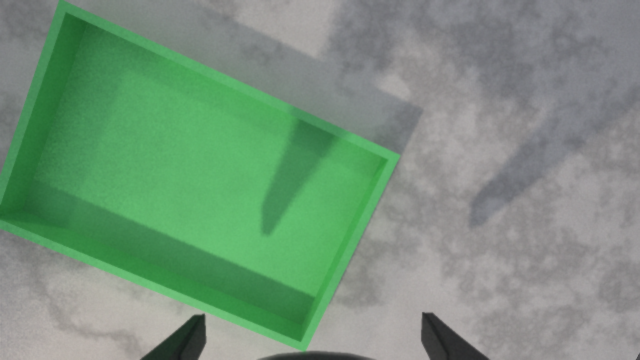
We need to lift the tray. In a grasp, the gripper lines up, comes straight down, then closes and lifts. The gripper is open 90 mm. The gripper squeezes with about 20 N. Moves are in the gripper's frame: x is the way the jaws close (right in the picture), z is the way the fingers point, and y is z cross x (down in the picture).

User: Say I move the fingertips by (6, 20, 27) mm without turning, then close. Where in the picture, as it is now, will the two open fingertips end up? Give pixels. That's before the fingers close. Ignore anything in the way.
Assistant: (234, 335) and (415, 334)

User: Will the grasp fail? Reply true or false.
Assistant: true

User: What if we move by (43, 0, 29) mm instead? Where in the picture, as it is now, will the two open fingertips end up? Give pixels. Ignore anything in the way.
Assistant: (310, 295) and (490, 294)

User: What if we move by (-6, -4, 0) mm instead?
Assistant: (191, 320) and (407, 318)

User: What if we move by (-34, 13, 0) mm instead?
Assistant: (124, 357) and (339, 355)

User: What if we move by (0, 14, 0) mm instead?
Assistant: (207, 358) and (419, 356)

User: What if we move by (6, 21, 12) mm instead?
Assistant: (228, 356) and (424, 355)
